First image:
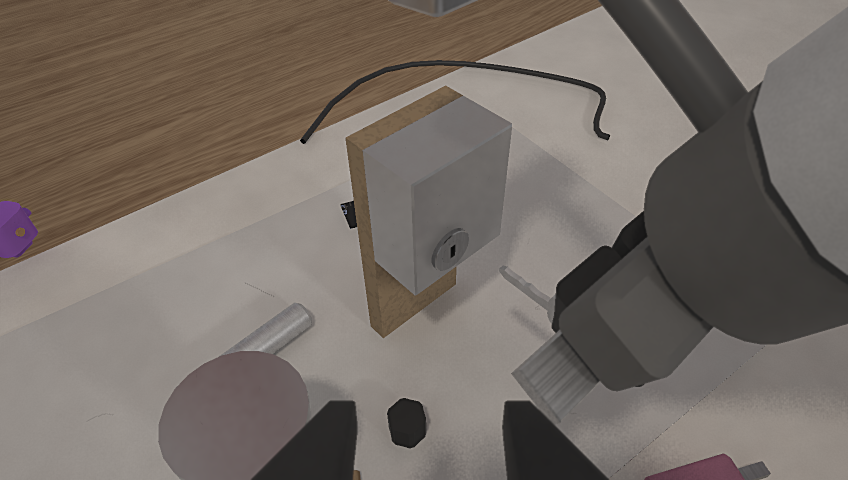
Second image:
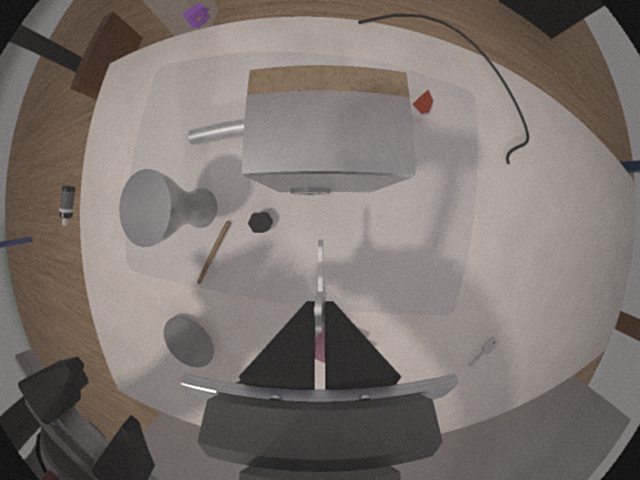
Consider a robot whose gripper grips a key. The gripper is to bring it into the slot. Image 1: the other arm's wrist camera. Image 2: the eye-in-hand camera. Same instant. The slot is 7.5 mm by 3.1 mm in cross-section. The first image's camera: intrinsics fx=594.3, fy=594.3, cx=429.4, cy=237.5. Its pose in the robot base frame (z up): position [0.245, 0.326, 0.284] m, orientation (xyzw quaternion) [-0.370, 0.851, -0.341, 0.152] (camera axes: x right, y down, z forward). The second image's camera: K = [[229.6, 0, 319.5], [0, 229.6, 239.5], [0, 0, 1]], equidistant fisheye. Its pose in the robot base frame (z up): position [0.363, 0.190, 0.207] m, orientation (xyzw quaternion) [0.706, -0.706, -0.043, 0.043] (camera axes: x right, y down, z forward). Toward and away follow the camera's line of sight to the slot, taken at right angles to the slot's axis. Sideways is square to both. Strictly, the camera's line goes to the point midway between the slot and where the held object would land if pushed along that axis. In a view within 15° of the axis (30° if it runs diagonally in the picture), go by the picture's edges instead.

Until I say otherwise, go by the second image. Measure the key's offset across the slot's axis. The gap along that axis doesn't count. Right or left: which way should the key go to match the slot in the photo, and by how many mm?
Left, 5.4 mm
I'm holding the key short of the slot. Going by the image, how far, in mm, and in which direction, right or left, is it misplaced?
5.4 mm, right
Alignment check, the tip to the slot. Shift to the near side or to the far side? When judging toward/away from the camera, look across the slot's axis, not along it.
far side
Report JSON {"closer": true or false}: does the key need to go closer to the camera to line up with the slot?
{"closer": false}
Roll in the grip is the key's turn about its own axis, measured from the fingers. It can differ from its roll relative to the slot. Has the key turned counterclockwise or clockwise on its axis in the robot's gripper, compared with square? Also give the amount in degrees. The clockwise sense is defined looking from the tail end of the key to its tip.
counterclockwise, 7°
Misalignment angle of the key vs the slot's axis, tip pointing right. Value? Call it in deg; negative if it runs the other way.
0
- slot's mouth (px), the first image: (452, 251)
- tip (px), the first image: (501, 268)
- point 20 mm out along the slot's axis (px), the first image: (484, 275)
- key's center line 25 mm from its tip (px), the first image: (545, 301)
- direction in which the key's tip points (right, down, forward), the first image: [-0.68, -0.53, 0.51]
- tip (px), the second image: (320, 239)
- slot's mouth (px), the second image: (310, 193)
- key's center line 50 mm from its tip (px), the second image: (320, 326)
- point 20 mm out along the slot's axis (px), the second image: (310, 231)
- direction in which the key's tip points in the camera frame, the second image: [0.00, -0.99, -0.12]
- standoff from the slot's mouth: 24.2 mm
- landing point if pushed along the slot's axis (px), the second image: (320, 193)
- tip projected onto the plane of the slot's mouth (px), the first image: (461, 238)
